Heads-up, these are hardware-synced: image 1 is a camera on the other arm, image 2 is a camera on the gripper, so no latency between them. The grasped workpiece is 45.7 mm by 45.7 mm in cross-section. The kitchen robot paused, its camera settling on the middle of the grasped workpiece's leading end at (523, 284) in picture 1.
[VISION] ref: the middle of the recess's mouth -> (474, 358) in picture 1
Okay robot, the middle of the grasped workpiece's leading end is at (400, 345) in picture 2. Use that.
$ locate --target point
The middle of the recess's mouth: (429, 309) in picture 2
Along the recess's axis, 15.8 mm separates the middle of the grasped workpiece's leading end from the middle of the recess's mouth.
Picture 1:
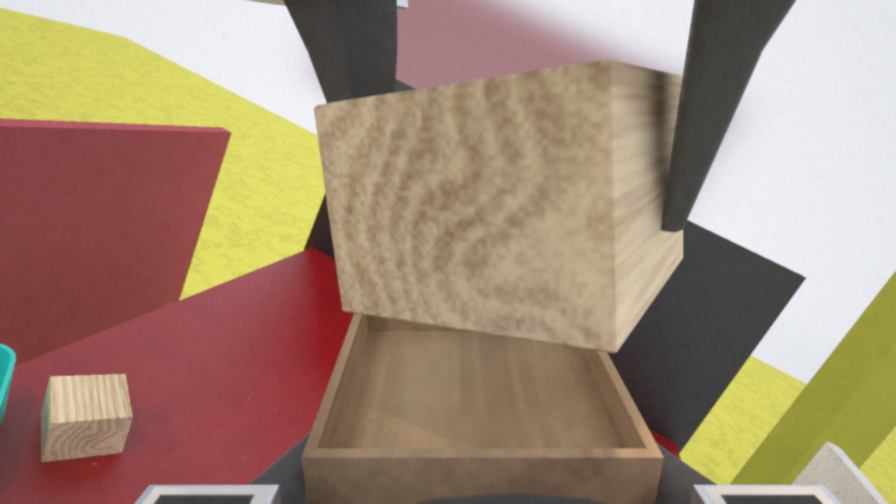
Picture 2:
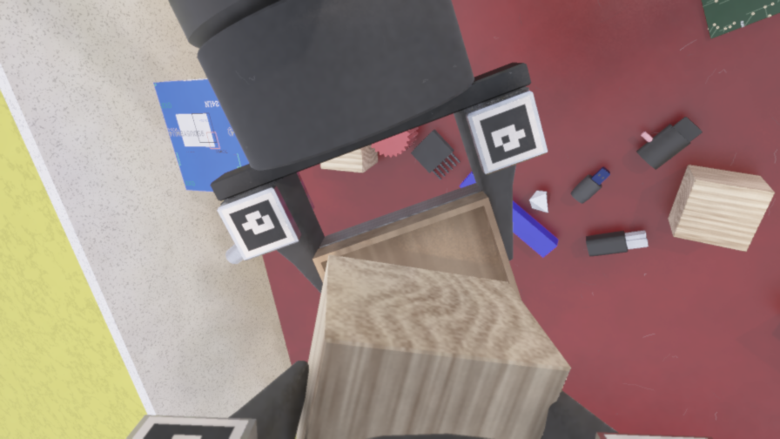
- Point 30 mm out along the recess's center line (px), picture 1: (477, 207)
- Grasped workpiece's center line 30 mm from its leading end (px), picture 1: (513, 113)
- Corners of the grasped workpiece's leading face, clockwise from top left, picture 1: (343, 312), (477, 249), (682, 260), (616, 355)
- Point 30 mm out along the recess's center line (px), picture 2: (436, 369)
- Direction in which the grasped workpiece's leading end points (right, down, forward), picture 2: [-0.11, -0.35, 0.93]
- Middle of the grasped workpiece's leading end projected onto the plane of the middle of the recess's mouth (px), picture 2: (400, 316)
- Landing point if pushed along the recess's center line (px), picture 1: (519, 359)
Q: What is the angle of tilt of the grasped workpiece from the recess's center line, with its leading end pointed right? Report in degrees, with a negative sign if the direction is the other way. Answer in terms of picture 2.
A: -7
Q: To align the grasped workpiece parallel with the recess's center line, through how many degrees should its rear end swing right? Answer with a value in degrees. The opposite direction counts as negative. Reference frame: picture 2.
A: -7
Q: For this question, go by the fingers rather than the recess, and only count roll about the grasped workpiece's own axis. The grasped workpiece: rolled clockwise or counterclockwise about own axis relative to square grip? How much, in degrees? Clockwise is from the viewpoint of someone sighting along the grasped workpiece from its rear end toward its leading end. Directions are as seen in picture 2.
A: Clockwise, 11 degrees
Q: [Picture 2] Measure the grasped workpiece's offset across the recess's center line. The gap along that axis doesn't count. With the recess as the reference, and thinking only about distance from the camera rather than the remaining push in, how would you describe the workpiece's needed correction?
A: Closer to the camera
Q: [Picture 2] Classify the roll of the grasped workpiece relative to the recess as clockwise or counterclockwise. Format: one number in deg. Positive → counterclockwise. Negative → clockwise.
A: -33
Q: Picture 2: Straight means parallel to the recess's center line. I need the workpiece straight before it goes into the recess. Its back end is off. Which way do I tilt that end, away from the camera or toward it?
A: Toward the camera.
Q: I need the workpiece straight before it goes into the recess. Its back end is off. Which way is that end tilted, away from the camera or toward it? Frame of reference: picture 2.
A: Away from the camera.
